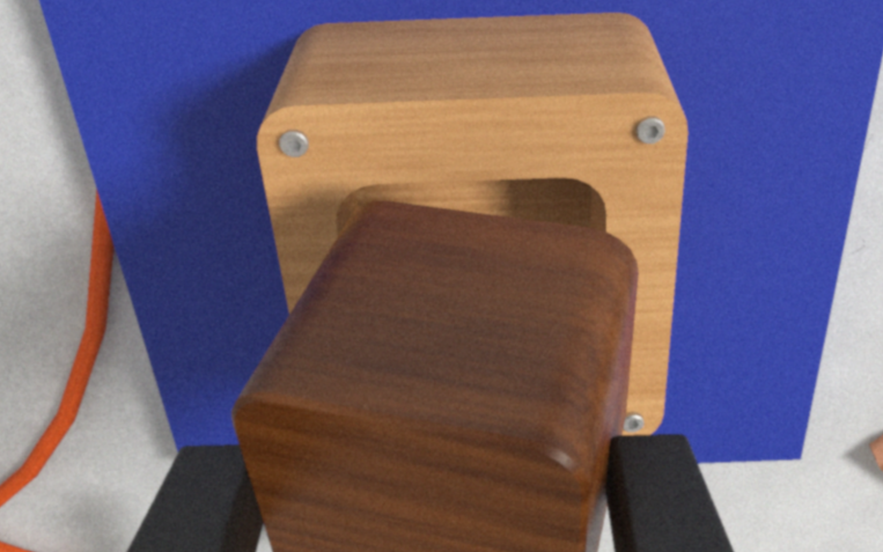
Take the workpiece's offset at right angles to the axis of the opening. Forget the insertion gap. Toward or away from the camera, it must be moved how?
Away from the camera
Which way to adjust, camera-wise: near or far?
Far.
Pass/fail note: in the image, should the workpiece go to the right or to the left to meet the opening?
To the left
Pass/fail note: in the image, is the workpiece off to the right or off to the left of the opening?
Off to the right
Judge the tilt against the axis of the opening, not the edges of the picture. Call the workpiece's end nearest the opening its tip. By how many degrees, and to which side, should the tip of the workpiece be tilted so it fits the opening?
16° to the left
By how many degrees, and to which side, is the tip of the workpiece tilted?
16° to the right
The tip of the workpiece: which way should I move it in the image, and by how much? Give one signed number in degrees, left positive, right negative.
16°
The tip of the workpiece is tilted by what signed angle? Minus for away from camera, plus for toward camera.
+6°
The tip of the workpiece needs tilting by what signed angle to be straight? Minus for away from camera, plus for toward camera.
-6°
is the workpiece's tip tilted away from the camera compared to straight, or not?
no
